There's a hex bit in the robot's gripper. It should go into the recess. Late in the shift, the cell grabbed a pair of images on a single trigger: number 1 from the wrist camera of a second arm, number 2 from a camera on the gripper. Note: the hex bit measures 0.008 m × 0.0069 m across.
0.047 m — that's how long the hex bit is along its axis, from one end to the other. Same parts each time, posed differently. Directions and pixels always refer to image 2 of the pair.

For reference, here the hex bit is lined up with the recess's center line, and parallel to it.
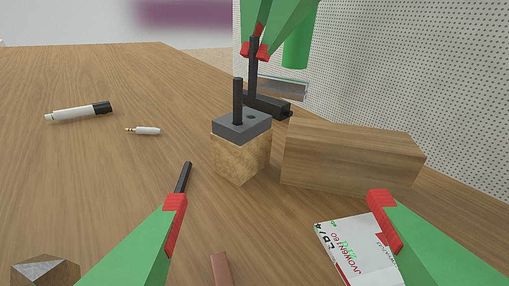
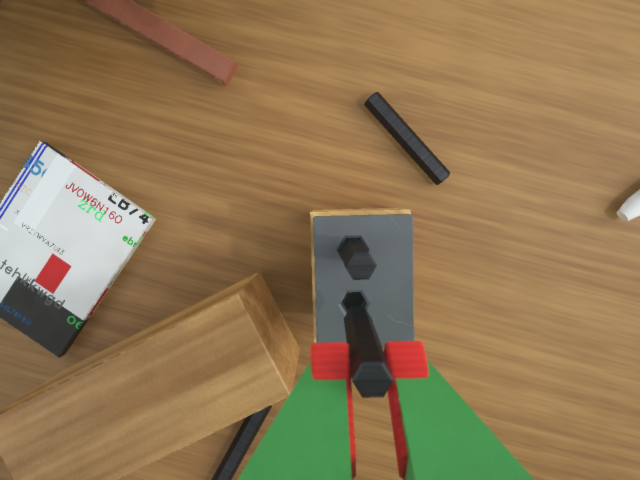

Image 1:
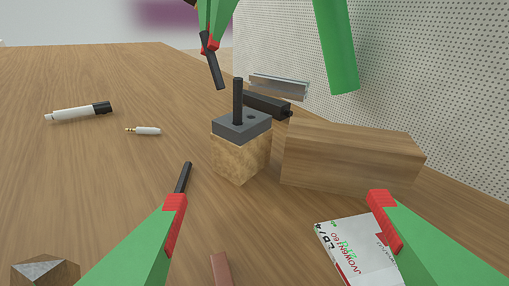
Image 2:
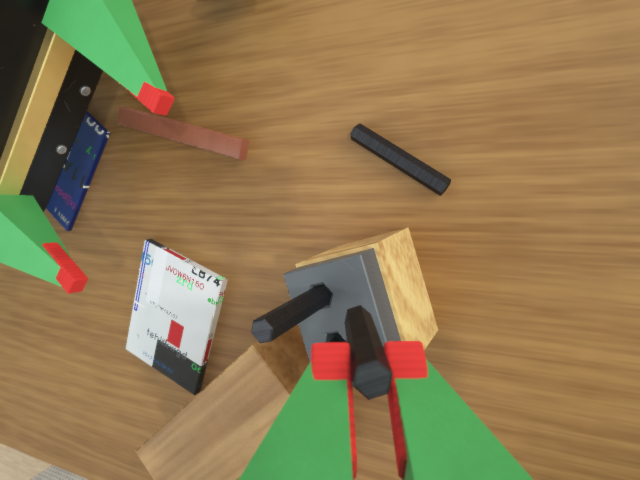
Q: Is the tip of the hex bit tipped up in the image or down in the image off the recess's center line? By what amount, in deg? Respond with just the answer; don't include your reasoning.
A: Down, 6°

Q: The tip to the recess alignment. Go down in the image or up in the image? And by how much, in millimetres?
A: Down, 20 mm
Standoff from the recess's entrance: 22 mm
